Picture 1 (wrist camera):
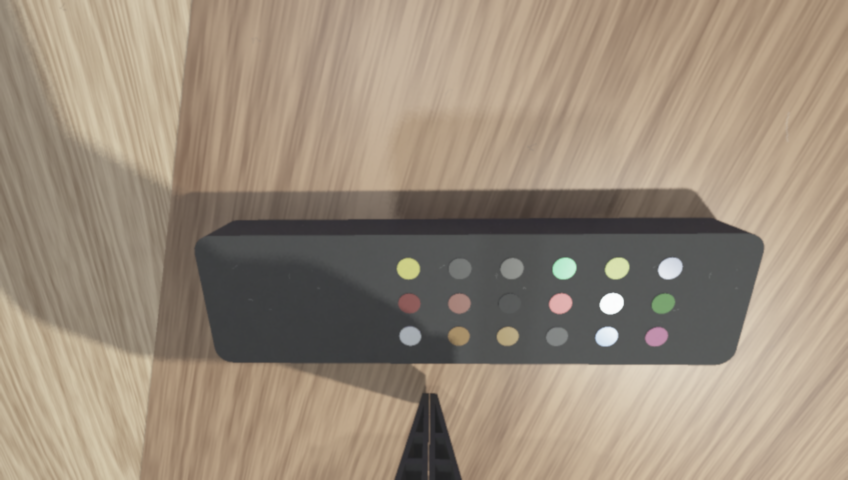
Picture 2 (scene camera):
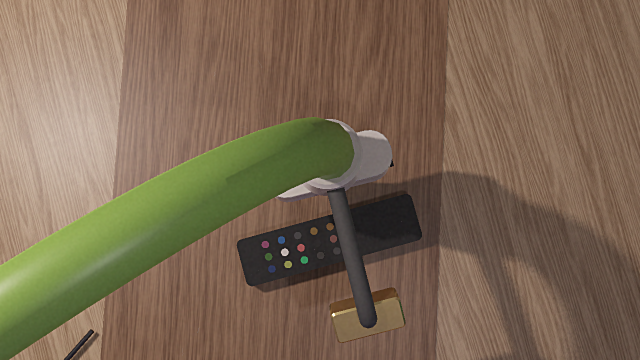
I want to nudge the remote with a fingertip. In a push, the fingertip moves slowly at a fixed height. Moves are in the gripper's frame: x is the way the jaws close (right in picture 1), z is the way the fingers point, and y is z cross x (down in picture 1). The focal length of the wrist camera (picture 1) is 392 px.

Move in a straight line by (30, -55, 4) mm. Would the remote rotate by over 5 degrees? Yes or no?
Yes
